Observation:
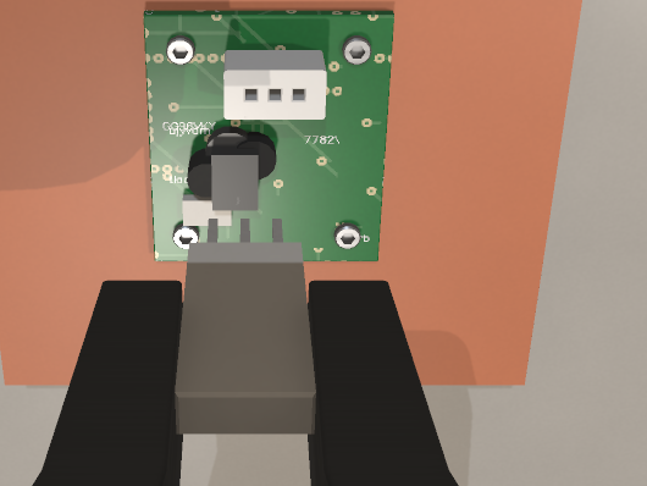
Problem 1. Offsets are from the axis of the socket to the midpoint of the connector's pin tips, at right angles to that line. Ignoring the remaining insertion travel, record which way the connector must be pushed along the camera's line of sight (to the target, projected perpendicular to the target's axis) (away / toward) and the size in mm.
Away, 1.6 mm
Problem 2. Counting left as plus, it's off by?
4.3 mm
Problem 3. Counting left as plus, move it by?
-4.3 mm
